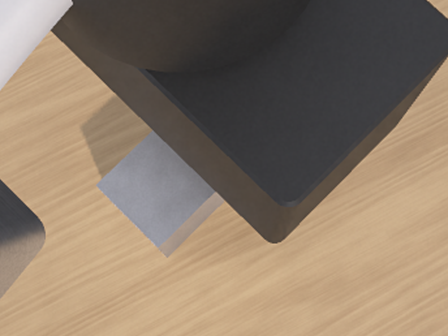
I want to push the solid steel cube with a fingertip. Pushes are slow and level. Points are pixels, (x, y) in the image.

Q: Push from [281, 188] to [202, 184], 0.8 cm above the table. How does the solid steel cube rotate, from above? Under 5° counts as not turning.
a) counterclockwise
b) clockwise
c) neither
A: c
